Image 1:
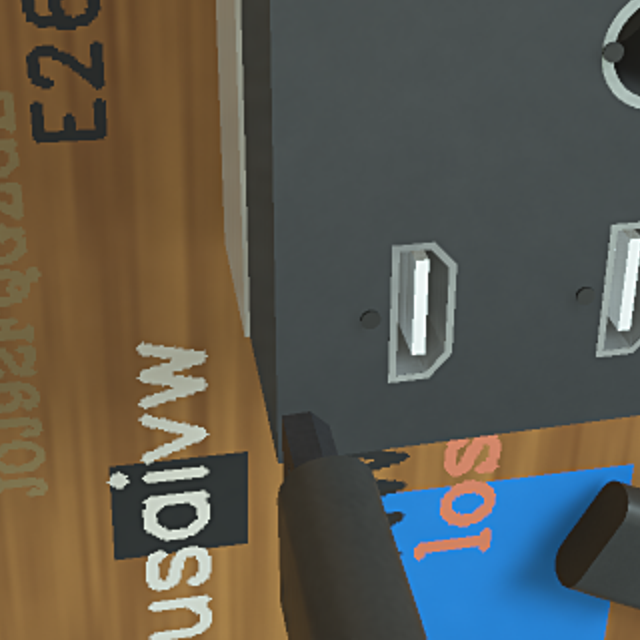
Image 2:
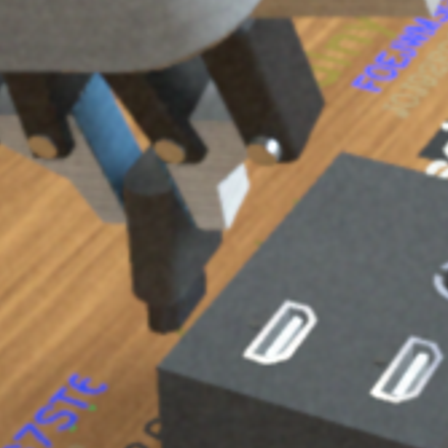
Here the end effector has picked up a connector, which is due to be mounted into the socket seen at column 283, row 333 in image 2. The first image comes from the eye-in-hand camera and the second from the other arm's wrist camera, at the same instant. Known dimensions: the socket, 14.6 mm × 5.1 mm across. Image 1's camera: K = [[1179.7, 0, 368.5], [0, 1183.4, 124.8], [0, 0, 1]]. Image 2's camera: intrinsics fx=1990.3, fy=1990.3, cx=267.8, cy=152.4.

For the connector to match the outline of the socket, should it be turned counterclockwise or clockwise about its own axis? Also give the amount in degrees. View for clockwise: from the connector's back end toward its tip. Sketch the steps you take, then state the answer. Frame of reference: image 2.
Across its tip, its midline runs from [168, 305] to [193, 312]
Matched to the socket, that would run from [168, 305] to [193, 313]
So it's rolled about 1° counterclockwise
Answer: 1° clockwise
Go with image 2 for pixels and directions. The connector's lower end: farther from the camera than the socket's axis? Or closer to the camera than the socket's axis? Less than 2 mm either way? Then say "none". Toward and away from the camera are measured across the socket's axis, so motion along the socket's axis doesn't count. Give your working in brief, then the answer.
Image 2: tip at [181, 309], socket at [283, 333]
Image 1: tip at [305, 465], socket at [422, 312]
Let g be the gap along the axis, d the offset away from image 2's camera, and s the offset to the right in image 2
s ≈ -16.6 mm
In image 2 it looks 4.1 mm out along the axis: 0.79 g + 0.61 d + 0.02 s = 4.1
In image 1 it looks 8.4 mm out along the axis: 0.6 g - 0.79 d - 0.08 s = 8.4
Solving: g = 7.9 mm, d = -3.0 mm
Answer: closer
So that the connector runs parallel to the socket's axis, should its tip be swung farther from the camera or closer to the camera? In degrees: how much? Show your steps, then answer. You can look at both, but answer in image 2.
Tip at [181, 309]
20 mm back along its center line: [174, 212]
If it were straight, that would be at [176, 206]
The difference has a component of 5.4 px closer to the camera
At about 3.6 px/mm, that's 5.4 / 3.6 = 1.5 mm
Its back end leans asin(1.5 / 20) = 4° that way, so its tip points farther from the camera
Answer: 4° closer
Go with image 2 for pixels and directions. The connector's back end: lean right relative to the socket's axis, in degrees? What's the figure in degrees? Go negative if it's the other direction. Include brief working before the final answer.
Tip at [181, 309]
20 mm back along its center line: [174, 212]
If it were straight, that would be at [176, 206]
The difference has a component of 1.8 px left
At about 6.42 px/mm, that's 1.8 / 6.42 = 0.3 mm
Its back end leans asin(0.3 / 20) = 1° that way, so its tip points right
Answer: -1
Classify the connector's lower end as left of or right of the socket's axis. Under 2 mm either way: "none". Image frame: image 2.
left
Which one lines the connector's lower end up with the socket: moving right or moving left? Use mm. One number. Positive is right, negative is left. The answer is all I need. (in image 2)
16.6
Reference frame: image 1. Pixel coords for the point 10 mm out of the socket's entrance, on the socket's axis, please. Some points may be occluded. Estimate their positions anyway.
[450, 372]
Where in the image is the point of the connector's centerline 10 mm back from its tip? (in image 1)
[327, 547]
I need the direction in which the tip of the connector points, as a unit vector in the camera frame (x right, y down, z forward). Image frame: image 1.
[-0.24, -0.48, 0.85]
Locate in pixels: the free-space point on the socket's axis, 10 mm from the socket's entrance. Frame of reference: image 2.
[283, 284]
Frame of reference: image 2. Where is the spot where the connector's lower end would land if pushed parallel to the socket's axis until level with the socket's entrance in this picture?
[182, 347]
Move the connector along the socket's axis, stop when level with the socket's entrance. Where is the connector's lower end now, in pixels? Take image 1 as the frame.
[292, 413]
